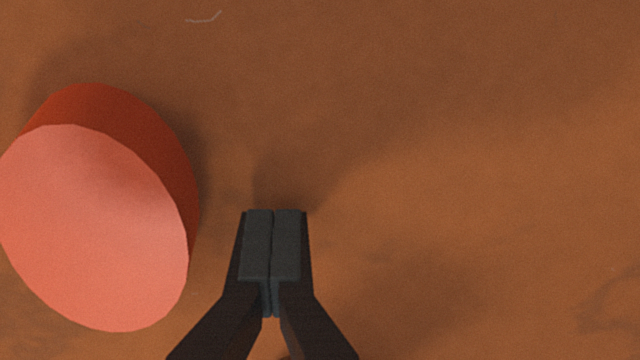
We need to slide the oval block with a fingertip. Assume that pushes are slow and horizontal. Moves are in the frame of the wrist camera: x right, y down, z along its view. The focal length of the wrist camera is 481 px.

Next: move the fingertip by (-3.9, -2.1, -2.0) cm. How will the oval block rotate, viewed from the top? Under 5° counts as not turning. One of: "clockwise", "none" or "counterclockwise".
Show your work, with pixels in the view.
The push goes from (275, 229) to (123, 156).
In the view, it goes mostly left.
The center of mass is at (106, 225).
The push's line passes above the center of mass.
Pushing left, above the center of mass, turns it counterclockwise.
Answer: counterclockwise

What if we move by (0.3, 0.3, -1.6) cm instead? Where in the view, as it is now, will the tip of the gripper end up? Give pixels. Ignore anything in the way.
(282, 247)

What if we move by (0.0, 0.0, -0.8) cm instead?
(272, 233)
